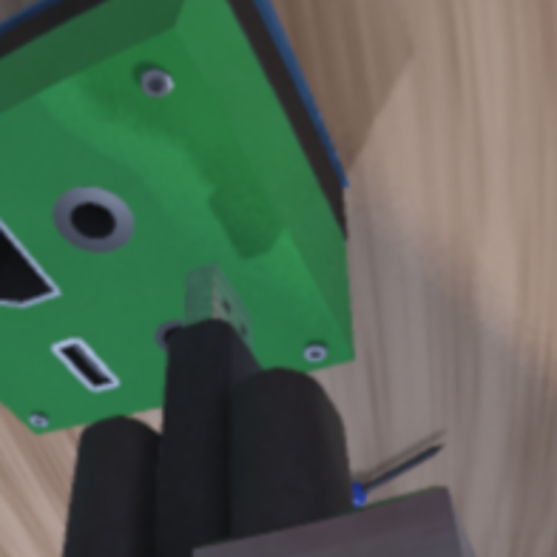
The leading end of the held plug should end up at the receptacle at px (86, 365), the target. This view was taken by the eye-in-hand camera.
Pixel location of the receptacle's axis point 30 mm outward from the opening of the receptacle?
[49, 508]

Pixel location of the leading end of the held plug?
[220, 294]

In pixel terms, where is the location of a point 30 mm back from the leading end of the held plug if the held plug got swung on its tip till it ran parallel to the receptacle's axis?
[199, 480]

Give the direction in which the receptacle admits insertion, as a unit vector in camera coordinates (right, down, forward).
[0.08, -0.70, 0.71]

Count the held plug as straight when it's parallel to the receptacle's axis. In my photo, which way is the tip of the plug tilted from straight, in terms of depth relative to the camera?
Away from the camera

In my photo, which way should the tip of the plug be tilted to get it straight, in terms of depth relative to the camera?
Toward the camera

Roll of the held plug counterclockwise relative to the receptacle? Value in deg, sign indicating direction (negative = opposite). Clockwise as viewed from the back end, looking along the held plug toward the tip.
0.0

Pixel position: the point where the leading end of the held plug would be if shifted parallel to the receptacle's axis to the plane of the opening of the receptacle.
[224, 253]

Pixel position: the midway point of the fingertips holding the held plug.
[209, 426]

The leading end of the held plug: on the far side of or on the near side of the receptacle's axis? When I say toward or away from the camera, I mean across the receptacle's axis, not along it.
Near side

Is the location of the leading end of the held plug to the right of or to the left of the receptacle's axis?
Right

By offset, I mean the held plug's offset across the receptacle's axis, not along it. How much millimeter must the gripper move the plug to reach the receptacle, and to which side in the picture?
19 mm to the left

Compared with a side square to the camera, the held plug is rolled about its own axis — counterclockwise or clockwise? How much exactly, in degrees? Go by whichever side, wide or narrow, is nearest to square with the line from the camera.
Counterclockwise, 26.6 deg

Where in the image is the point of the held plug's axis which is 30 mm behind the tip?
[219, 478]

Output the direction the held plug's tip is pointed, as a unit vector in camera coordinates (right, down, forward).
[0.00, -0.69, 0.72]

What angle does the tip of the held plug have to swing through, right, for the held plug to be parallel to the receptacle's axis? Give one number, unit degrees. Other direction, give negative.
3.9
